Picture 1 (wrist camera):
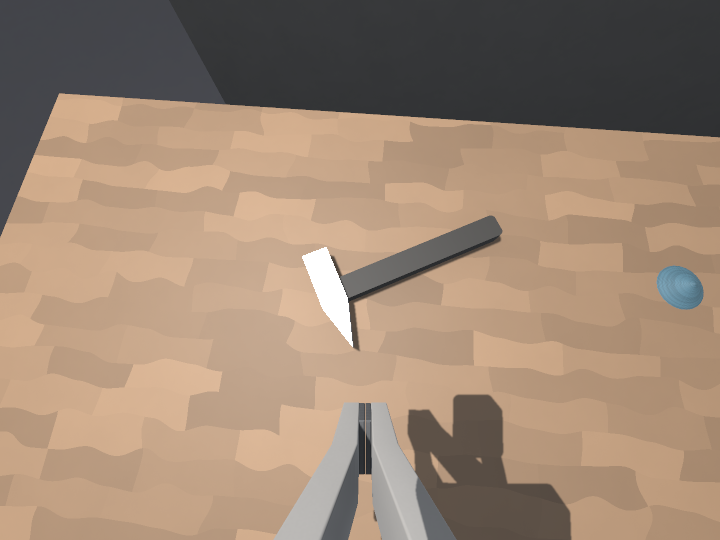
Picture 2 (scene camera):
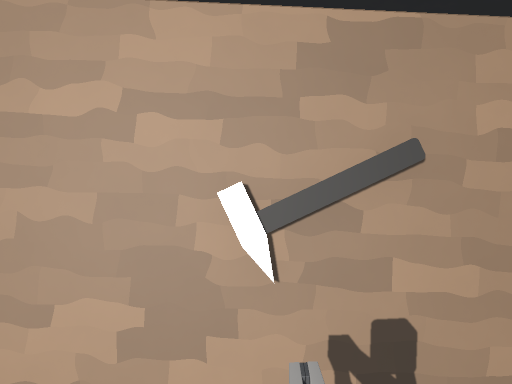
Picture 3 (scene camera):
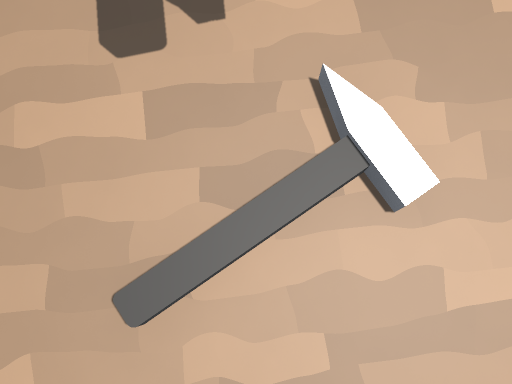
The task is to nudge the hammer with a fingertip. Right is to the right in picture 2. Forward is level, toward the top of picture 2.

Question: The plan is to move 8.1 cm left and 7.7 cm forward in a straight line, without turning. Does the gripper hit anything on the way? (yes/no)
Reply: no
